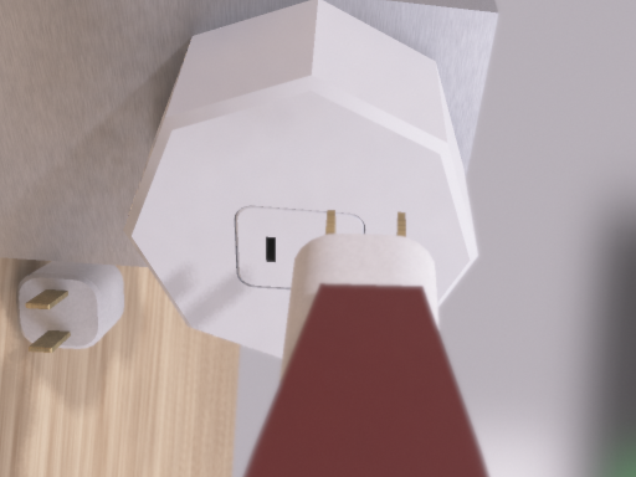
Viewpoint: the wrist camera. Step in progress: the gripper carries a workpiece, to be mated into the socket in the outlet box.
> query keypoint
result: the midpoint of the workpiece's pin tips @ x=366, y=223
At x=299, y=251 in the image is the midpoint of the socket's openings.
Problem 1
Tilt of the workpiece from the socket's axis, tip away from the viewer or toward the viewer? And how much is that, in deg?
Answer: 1° toward
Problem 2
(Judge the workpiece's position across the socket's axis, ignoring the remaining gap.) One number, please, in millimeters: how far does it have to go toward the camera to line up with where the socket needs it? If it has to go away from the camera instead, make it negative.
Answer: -24.1 mm
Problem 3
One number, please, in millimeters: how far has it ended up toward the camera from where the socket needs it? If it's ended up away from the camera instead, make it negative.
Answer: +24.1 mm
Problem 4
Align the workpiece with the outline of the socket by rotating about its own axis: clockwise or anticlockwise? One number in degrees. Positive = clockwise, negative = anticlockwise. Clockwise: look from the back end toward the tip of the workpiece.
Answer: +4
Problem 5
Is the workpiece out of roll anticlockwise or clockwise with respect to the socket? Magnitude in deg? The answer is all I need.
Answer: 4° anticlockwise
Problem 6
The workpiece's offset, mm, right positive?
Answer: 13.1 mm
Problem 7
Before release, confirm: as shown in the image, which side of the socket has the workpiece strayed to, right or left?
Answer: Right
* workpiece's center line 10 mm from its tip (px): x=365, y=258
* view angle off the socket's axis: 38°
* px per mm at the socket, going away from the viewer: 3.6
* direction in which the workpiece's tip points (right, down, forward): [-0.03, -0.74, 0.67]
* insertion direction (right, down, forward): [-0.05, -0.72, 0.69]
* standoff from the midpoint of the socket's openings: 21.5 mm
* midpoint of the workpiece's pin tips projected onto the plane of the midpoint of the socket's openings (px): x=365, y=161
